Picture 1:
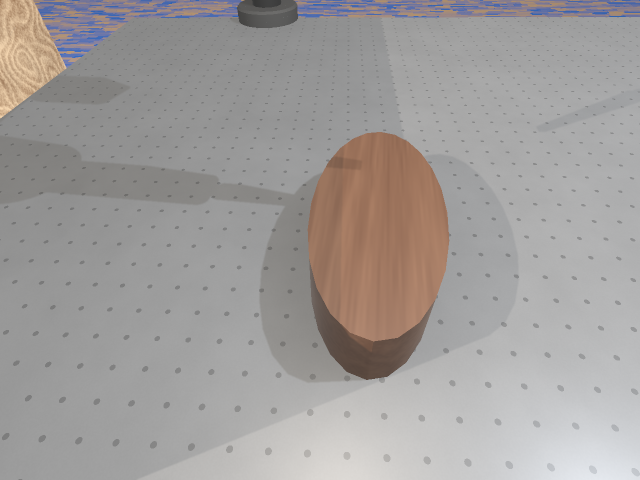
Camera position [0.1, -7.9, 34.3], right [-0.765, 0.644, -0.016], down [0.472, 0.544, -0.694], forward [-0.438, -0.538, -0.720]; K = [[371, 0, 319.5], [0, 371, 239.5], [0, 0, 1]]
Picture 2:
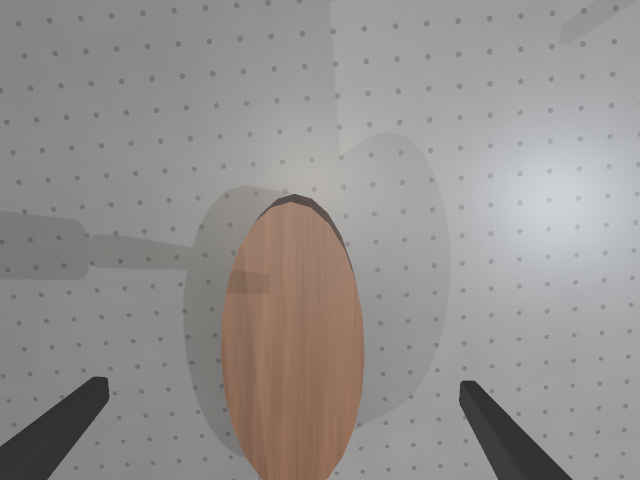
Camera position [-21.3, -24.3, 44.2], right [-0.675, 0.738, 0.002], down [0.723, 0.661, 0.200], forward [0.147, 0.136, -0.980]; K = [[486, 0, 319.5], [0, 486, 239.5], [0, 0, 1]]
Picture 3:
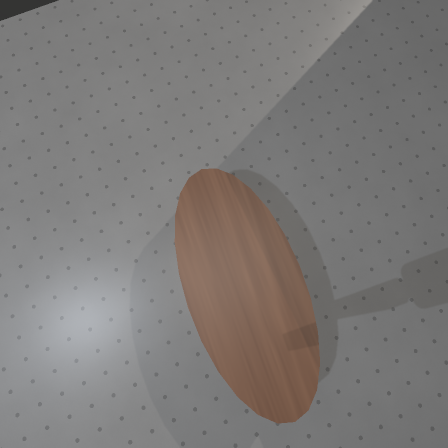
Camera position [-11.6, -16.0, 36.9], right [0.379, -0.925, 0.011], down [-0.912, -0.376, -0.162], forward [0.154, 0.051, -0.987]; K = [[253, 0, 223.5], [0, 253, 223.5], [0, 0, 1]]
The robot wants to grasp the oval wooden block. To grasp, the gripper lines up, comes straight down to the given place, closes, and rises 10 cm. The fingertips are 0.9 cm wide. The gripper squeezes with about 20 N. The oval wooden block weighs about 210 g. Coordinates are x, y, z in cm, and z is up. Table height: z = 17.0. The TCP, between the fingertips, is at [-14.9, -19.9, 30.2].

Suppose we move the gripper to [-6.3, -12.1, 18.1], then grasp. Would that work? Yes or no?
No

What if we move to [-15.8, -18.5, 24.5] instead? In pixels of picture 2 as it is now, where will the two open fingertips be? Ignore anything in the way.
[204, 329] and [460, 331]

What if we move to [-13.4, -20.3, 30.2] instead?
[71, 412] and [418, 416]

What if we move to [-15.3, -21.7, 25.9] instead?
[126, 299] and [404, 302]

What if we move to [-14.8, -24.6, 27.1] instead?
[41, 266] and [344, 270]
